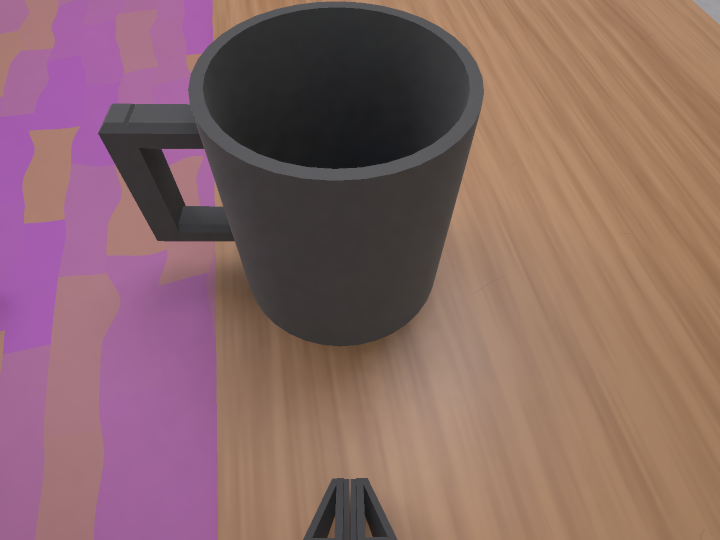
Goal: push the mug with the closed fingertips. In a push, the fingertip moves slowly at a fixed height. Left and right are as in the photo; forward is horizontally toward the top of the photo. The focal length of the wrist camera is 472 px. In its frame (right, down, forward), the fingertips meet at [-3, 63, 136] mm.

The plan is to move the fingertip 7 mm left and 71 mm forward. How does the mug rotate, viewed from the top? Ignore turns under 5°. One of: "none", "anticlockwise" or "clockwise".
none

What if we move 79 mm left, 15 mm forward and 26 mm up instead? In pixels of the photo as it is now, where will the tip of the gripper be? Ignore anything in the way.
[44, 408]
